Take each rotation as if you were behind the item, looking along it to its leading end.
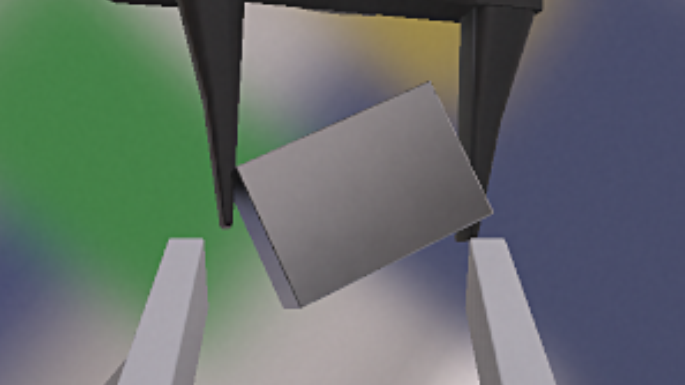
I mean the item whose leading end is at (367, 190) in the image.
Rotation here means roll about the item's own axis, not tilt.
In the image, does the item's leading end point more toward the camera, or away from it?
Toward
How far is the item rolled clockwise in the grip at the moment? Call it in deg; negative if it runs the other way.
28
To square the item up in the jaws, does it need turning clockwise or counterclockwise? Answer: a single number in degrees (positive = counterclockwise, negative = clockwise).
28
